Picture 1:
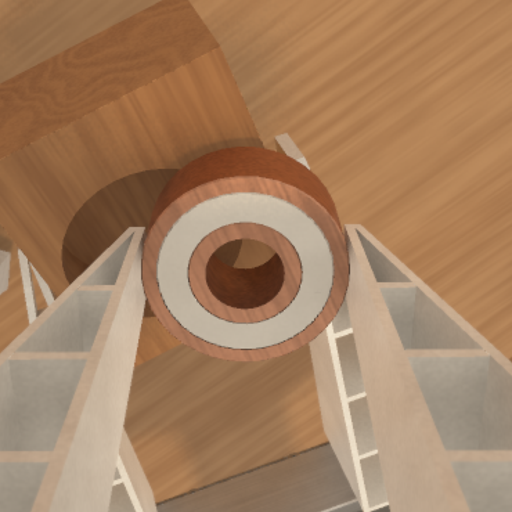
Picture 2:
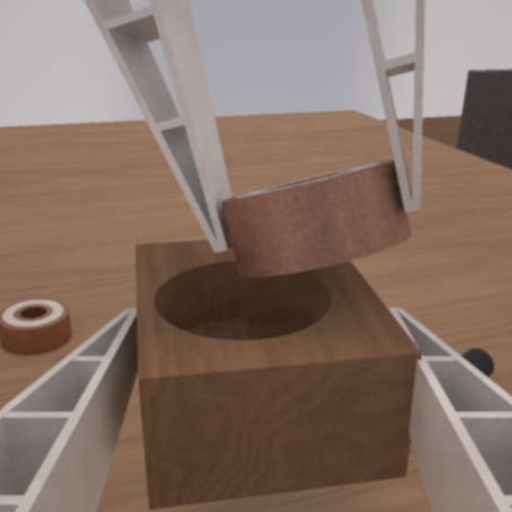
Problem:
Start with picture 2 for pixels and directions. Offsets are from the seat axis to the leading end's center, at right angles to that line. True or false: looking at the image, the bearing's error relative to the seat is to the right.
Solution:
True
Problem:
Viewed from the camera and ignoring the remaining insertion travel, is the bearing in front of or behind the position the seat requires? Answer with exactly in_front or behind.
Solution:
behind
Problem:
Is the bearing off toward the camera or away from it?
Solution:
away
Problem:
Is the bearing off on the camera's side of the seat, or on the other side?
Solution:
the other side
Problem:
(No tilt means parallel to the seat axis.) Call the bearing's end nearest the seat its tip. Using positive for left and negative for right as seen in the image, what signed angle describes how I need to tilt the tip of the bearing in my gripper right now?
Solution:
15°
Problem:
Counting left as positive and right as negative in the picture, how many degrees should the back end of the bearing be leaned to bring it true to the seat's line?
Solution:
-15°
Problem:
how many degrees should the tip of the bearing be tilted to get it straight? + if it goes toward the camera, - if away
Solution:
-15°
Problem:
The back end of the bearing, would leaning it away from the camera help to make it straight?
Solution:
No
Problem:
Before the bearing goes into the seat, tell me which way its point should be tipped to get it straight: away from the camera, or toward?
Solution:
Away
